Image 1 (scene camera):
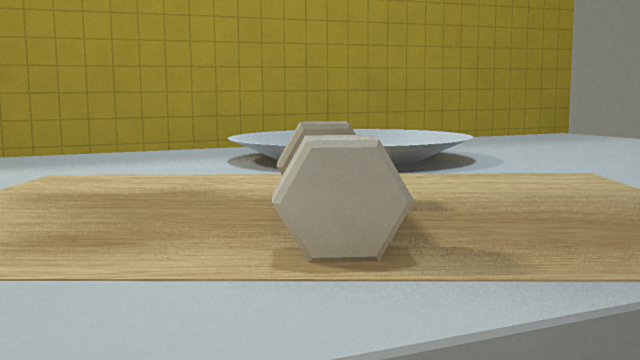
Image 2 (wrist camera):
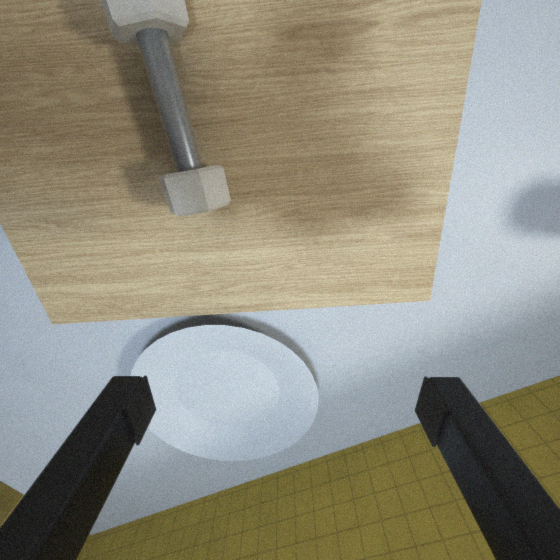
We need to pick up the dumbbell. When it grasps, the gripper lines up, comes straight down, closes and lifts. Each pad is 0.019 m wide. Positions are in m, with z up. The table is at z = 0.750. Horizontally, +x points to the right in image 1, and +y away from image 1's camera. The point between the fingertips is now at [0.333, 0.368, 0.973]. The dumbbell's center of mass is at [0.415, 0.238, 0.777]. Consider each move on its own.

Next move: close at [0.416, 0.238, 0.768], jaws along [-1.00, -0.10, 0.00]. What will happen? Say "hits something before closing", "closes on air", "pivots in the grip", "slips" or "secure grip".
secure grip

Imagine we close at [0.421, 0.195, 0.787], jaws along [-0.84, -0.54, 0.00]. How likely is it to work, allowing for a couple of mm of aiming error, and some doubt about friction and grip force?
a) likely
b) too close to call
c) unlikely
c

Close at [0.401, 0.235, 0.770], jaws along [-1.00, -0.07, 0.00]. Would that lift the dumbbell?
Yes.

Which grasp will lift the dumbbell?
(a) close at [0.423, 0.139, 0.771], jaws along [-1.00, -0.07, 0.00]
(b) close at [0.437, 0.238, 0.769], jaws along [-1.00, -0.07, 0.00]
(b)
